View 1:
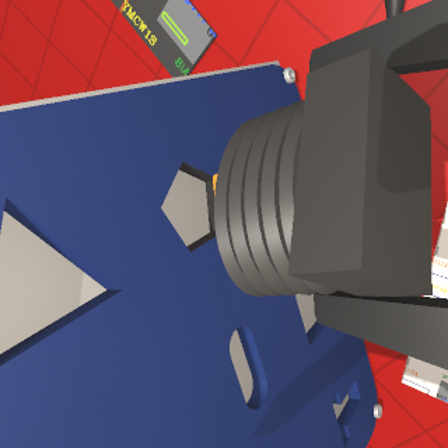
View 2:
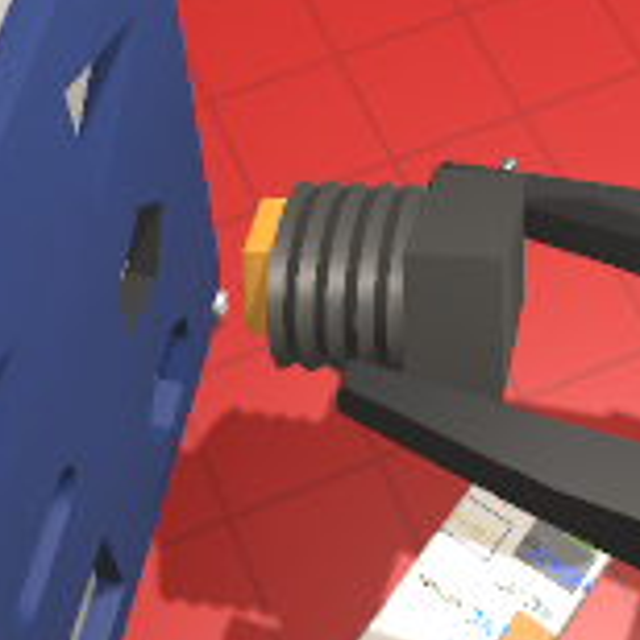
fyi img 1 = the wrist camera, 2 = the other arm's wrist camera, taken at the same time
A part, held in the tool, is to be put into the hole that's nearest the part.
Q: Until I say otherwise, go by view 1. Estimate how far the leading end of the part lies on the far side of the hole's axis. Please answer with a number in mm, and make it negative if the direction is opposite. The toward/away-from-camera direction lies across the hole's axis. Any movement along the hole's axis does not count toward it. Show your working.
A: View 1: tip at (245, 206), hole at (197, 206)
View 2: tip at (258, 270), hole at (141, 263)
Let g be the gap along the axis, d the offset away from view 1's camera, and s the offset downward in view 1
s ≈ 1.8 mm
In view 1 it looks 12.2 mm out along the axis: 0.72 g + 0.69 d - 0.01 s = 12.2
In view 2 it looks 20.4 mm out along the axis: 0.97 g + 0.18 d - 0.16 s = 20.4
Solving: g = 22.4 mm, d = -5.6 mm
So: -5.6
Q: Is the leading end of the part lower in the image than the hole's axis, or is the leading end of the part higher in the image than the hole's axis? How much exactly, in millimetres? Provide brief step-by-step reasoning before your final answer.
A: Tip at (245, 206), hole at (197, 206)
Gap along the axis ≈ 22.4 mm
Pushed straight in, it lands at (183, 214)
Its miss has a component of 6.3 px down in the image
Scale that way ≈ 3.46 px/mm
Offset = 6.3 / 3.46 = 1.8 mm
So: 1.8 mm lower
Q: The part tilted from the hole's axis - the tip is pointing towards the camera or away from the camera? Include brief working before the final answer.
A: If it were straight, the part would be seen about 52° from end-on
It's seen about 44° from end-on
Its rear end leans 52 - 44 = 8° towards the camera, so its tip points away from the camera
So: away
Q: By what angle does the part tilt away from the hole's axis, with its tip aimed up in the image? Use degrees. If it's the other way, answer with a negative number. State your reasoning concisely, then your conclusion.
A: Tip at (245, 206)
30 mm back along its center line: (339, 186)
If it were straight, that would be at (350, 193)
The difference has a component of 8.0 px up in the image
At about 4.51 px/mm, that's 8.0 / 4.51 = 1.8 mm
Its rear end leans asin(1.8 / 30) = 3° that way, so its tip points down in the image
So: -3
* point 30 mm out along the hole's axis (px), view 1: (281, 194)
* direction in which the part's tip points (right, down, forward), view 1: [-0.75, 0.16, 0.64]
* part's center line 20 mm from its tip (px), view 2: (369, 275)
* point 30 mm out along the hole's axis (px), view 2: (301, 293)
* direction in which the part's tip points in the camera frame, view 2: [-0.98, -0.04, 0.19]
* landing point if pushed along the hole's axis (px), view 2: (136, 247)
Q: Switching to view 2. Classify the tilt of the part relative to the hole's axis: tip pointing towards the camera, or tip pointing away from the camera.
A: away
